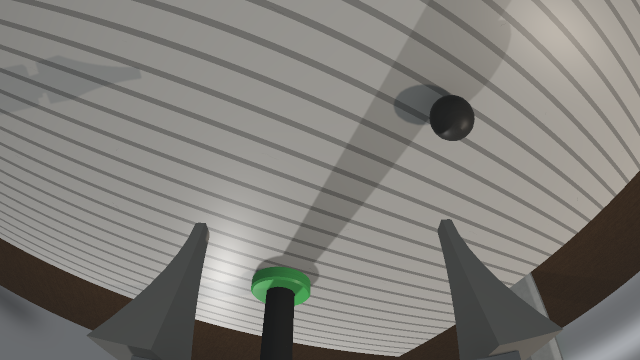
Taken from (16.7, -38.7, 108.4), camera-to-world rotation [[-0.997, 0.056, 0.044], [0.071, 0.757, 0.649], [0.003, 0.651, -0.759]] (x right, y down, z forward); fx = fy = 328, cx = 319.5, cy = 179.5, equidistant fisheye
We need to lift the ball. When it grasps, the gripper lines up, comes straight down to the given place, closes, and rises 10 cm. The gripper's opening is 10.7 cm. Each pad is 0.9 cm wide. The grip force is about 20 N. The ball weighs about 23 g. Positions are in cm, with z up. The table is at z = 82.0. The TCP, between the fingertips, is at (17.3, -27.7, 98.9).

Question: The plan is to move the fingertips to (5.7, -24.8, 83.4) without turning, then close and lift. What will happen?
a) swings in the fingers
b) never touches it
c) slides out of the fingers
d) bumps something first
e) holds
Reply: e
